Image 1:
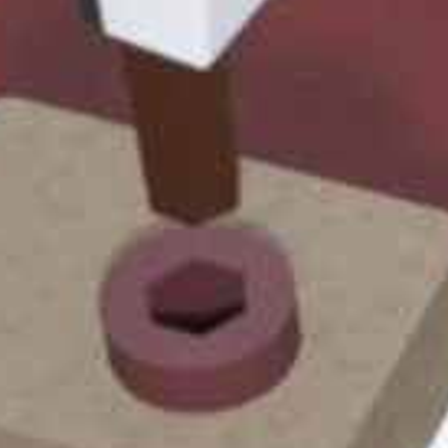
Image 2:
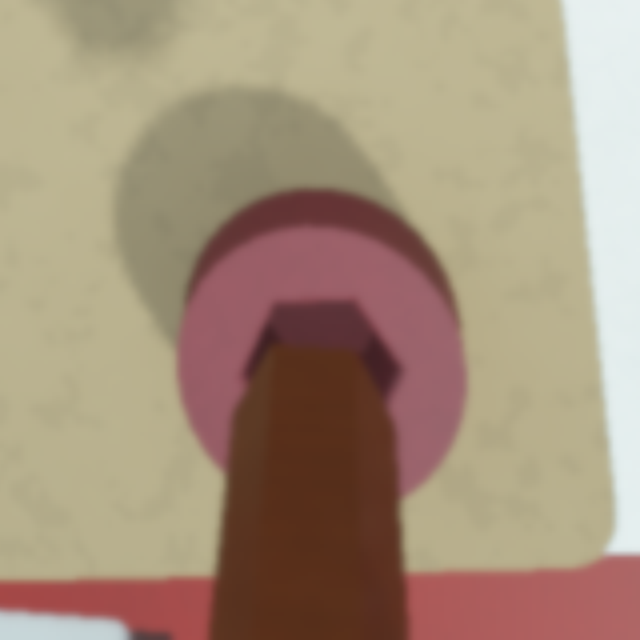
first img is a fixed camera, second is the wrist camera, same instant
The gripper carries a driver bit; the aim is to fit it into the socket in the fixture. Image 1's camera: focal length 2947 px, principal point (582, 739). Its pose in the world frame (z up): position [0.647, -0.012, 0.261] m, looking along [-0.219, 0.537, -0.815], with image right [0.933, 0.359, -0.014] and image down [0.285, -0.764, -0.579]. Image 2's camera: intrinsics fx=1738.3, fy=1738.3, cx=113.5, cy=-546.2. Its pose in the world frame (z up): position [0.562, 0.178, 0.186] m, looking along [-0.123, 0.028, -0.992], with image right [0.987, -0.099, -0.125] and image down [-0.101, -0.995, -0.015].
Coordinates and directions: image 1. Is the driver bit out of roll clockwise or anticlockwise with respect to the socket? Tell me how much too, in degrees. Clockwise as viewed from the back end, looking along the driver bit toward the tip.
6 degrees clockwise
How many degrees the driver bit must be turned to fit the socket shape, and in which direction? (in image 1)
6° counterclockwise
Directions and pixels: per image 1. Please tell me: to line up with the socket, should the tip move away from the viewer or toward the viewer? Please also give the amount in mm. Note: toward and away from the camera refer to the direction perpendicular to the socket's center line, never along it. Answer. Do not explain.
2.1 mm toward
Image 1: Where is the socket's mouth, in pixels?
(196, 295)
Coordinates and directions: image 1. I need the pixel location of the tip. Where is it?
(196, 196)
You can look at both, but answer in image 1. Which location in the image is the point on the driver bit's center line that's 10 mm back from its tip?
(180, 99)
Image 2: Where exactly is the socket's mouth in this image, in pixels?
(320, 373)
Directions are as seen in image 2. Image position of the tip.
(313, 412)
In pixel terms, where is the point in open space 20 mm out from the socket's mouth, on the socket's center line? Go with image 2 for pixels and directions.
(316, 609)
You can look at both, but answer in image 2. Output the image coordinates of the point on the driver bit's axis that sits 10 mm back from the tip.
(311, 533)
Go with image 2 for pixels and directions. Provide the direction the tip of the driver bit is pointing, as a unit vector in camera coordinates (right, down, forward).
[0.13, 0.02, 0.99]
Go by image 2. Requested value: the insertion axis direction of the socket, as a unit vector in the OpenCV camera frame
[0.13, 0.02, 0.99]
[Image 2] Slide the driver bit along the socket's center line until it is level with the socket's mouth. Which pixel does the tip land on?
(315, 328)
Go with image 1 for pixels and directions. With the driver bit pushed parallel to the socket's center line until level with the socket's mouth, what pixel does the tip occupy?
(209, 274)
